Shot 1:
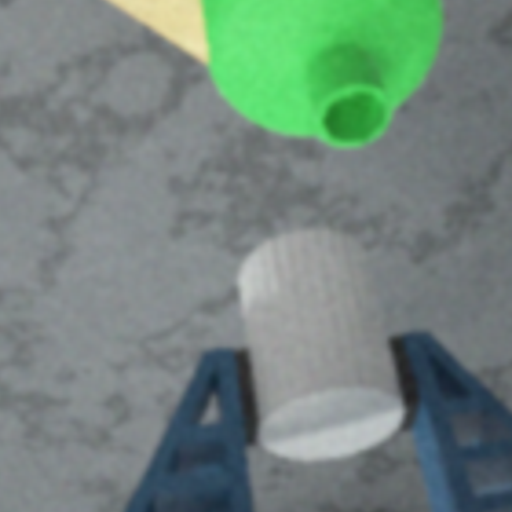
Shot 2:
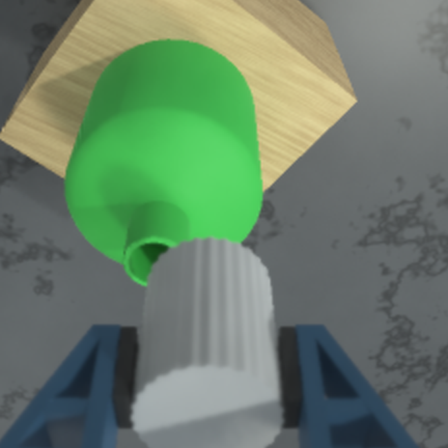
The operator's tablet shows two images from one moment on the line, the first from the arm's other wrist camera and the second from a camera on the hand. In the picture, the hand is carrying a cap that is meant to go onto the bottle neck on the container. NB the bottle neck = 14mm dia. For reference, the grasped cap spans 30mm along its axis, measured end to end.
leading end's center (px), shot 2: (208, 288)

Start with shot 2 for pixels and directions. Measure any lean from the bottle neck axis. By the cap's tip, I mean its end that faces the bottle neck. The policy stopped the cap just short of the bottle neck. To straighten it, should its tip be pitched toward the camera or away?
Its tip should be pitched toward the camera.

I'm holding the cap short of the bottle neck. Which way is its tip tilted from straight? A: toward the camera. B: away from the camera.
B
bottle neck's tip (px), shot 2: (155, 263)
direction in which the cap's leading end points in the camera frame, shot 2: [0.00, -0.60, 0.80]

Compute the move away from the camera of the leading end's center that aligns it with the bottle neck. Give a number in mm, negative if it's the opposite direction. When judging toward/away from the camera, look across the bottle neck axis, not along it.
15

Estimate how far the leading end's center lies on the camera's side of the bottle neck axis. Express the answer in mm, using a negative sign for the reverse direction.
15
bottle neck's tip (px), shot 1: (353, 117)
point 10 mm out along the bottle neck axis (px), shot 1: (365, 153)
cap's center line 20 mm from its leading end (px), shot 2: (207, 369)

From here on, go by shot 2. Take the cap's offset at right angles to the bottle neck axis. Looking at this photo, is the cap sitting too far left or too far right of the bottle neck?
It's sitting too far right.
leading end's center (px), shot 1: (303, 271)
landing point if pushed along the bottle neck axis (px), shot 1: (284, 180)
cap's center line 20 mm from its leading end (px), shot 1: (321, 370)
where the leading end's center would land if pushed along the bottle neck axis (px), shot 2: (209, 210)

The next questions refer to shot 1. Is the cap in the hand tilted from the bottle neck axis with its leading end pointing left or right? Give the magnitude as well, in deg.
1° right

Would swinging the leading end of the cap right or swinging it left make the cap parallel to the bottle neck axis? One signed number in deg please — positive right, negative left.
-1
